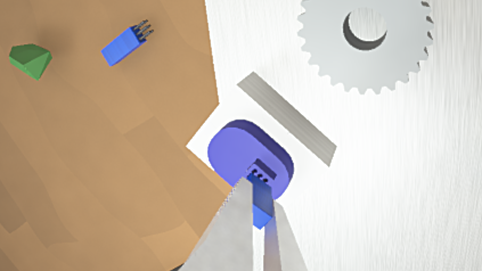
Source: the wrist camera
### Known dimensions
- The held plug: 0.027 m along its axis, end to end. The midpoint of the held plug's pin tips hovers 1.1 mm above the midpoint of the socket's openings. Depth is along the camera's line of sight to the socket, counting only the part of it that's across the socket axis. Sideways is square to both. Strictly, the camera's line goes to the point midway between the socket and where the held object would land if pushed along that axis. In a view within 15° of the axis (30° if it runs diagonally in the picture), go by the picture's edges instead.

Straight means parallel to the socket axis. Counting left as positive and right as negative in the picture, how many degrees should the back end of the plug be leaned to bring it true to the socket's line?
13°
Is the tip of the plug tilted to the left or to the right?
The tip is tilted to the left.
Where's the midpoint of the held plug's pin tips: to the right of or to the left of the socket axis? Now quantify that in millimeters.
0.6 mm left
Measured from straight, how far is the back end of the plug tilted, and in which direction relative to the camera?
13°, toward the camera
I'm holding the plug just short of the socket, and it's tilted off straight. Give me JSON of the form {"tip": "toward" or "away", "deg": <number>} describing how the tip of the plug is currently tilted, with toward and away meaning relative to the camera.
{"tip": "away", "deg": 13}
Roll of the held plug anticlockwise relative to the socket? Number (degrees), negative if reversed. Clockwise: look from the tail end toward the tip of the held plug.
0
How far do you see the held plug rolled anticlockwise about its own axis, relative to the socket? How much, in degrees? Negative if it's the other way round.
0
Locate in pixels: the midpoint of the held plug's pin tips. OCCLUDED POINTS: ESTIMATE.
(256, 178)
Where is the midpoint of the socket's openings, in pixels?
(258, 177)
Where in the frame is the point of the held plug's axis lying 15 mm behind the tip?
(255, 197)
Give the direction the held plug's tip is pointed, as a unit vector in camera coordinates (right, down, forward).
[-0.02, -0.35, 0.94]
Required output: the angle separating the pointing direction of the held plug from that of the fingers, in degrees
0
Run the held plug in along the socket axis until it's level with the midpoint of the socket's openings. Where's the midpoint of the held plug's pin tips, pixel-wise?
(257, 176)
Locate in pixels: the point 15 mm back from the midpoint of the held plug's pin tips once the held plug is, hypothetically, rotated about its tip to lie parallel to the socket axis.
(241, 199)
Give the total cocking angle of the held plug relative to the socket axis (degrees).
18
